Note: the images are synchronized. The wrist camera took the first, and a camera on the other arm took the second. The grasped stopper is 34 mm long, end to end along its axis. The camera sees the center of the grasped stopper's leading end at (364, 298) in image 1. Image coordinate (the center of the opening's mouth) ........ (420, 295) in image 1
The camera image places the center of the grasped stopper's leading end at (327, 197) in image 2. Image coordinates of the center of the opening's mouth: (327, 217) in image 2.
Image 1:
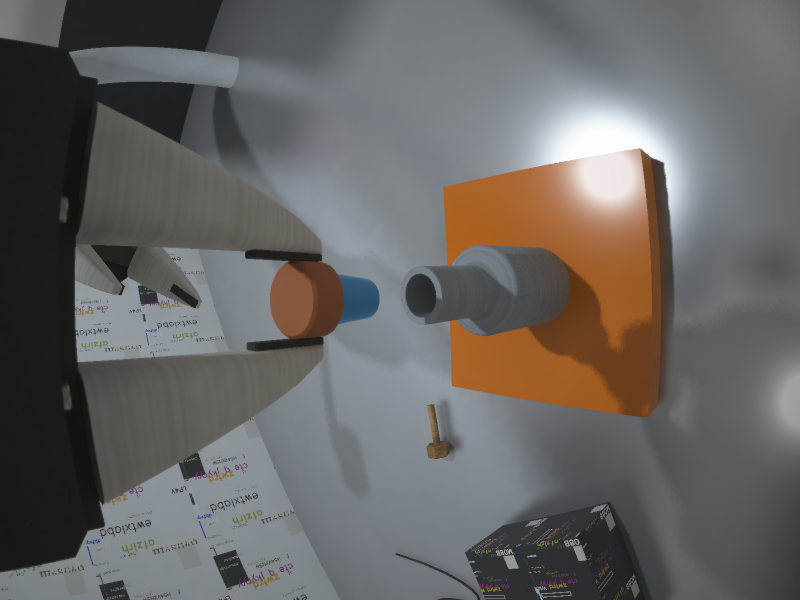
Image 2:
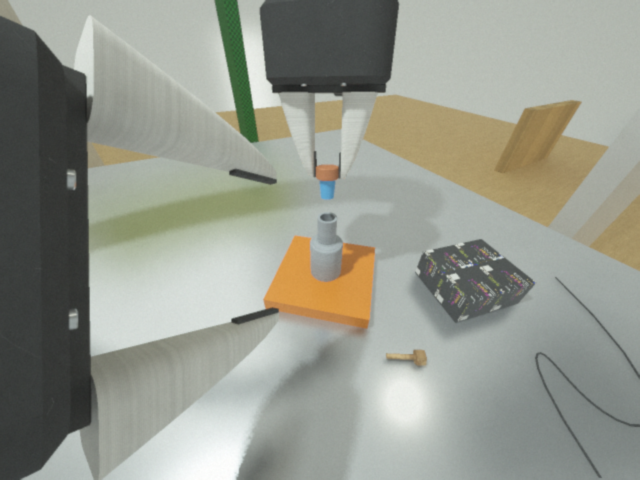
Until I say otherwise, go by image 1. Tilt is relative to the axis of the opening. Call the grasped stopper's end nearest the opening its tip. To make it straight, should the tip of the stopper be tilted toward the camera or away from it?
The tip should be tilted 10.4° toward the camera.

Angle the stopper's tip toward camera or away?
toward

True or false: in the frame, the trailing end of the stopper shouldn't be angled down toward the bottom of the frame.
False

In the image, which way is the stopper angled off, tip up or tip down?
Tip down
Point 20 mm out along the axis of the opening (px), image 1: (382, 299)
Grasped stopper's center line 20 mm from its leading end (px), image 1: (323, 299)
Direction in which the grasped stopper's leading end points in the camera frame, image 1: [0.61, -0.01, 0.79]
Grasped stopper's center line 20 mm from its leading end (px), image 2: (327, 179)
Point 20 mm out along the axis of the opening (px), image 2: (327, 202)
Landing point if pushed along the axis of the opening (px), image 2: (326, 217)
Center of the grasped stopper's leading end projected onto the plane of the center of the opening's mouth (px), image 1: (418, 294)

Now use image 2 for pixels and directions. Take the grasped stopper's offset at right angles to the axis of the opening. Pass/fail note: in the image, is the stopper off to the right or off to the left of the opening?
Off to the left

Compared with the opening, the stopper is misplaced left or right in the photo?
Left
